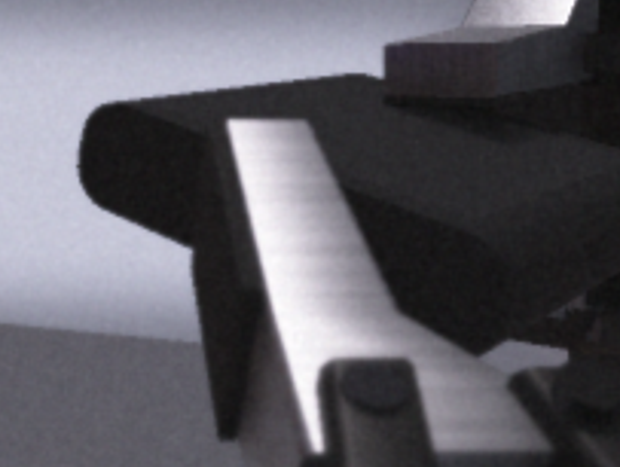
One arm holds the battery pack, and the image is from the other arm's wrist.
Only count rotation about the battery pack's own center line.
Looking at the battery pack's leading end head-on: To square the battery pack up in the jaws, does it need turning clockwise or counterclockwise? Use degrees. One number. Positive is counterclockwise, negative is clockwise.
15
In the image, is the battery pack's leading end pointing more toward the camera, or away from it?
toward
